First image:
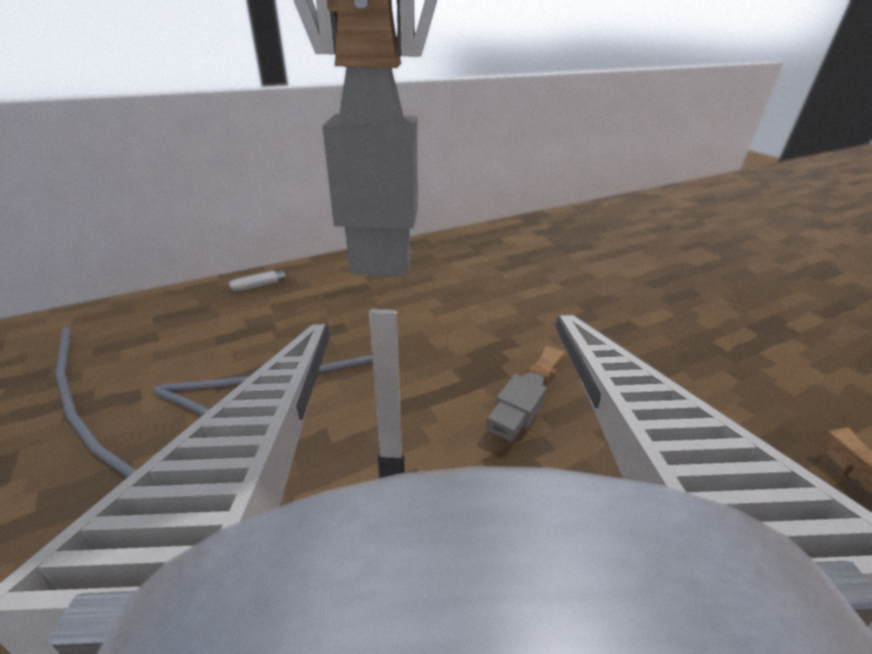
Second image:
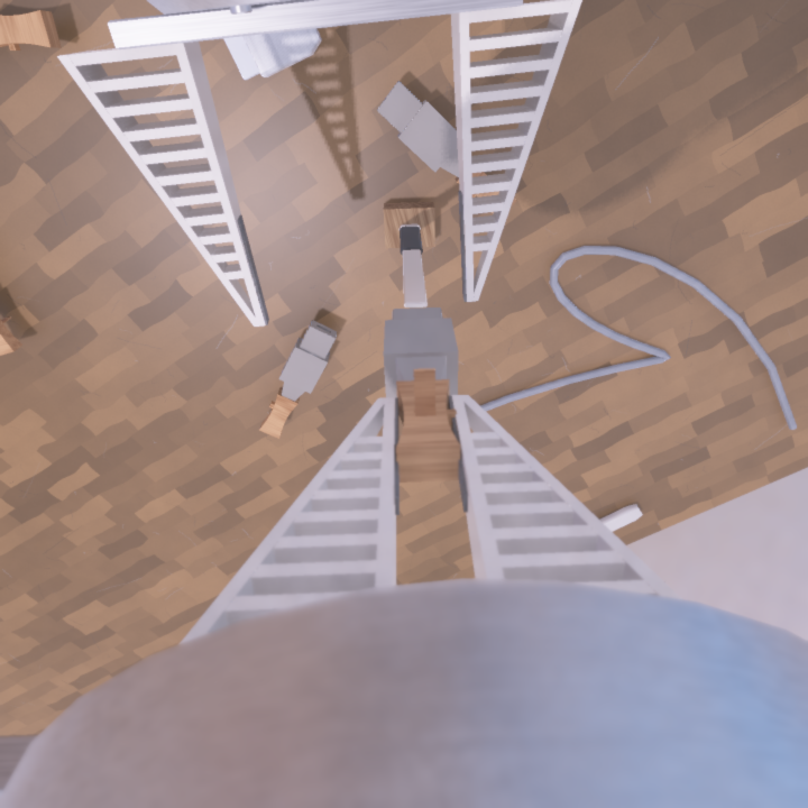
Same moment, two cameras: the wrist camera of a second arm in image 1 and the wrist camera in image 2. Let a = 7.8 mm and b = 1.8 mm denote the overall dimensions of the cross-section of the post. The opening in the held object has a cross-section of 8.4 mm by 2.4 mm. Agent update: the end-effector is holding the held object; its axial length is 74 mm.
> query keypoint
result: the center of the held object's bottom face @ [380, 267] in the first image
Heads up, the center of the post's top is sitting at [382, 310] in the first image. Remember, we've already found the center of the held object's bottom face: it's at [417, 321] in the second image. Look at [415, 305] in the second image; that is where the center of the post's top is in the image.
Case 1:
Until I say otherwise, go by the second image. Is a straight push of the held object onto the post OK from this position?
Yes. It's lined up and straight, so push it straight on.
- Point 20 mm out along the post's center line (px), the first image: [379, 245]
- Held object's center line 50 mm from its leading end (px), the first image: [368, 45]
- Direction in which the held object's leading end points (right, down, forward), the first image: [-0.02, 0.81, 0.58]
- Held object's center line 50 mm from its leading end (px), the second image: [423, 403]
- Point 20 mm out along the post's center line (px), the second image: [417, 329]
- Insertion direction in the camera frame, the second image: [-0.03, -0.51, 0.86]
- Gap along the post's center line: 13.7 mm
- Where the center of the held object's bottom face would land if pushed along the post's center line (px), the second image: [415, 305]
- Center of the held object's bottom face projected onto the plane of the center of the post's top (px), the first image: [382, 310]
